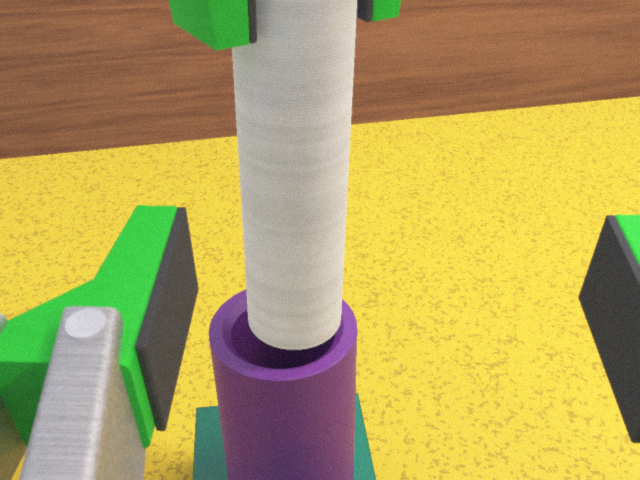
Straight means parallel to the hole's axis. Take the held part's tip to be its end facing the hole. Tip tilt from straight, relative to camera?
3° away from the camera.
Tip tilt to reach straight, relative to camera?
3° toward the camera.
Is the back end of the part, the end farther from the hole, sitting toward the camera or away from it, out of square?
Toward the camera
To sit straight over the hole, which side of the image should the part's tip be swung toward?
Right
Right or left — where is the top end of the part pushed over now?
It is pushed over to the right.
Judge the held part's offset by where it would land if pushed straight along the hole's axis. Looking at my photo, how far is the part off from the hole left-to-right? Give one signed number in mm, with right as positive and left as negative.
+2.9 mm
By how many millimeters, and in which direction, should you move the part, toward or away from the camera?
4.8 mm away from the camera
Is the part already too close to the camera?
Yes
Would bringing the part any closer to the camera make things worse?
Yes
